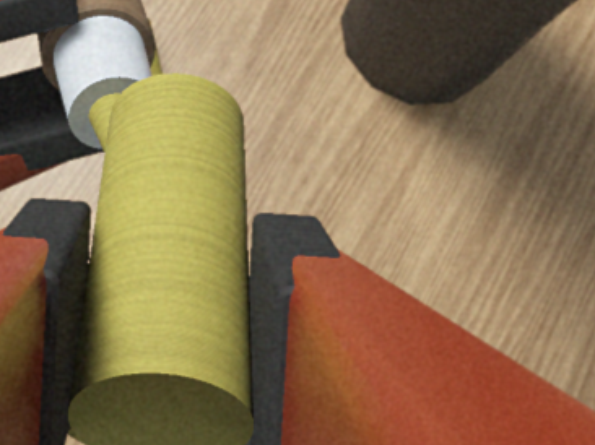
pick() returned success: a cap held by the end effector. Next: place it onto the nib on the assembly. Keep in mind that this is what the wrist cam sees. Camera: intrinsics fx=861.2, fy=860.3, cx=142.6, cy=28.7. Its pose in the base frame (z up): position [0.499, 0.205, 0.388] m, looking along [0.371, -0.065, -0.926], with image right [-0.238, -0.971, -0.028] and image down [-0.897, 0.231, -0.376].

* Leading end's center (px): [176, 122]
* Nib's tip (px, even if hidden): [125, 159]
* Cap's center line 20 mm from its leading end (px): [170, 246]
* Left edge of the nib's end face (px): [109, 164]
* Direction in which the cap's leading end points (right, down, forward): [0.07, -0.62, 0.78]
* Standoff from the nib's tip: 2.4 mm
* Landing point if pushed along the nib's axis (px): [172, 111]
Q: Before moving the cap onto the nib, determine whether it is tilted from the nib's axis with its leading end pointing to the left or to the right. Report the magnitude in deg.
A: 15° right
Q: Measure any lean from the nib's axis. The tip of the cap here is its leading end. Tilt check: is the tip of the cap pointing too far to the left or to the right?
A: right
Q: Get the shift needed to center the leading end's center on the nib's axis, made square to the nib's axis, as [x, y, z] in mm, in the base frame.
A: [-3.6, 7.6, -5.3]
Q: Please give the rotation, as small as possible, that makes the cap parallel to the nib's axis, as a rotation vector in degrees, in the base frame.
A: [8, 3, 13]
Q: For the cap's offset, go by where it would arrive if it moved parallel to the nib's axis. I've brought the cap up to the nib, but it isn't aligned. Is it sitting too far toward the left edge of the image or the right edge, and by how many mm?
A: The right edge, 8.0 mm
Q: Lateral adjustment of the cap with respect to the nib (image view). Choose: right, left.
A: Left
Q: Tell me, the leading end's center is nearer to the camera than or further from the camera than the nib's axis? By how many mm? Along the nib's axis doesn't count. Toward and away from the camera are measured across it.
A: 5.9 mm nearer
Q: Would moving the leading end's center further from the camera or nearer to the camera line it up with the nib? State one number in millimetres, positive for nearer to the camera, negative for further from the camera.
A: -5.9
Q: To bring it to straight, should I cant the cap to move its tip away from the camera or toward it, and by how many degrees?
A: Tip away from the camera, 2°
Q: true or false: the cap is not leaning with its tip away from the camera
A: true
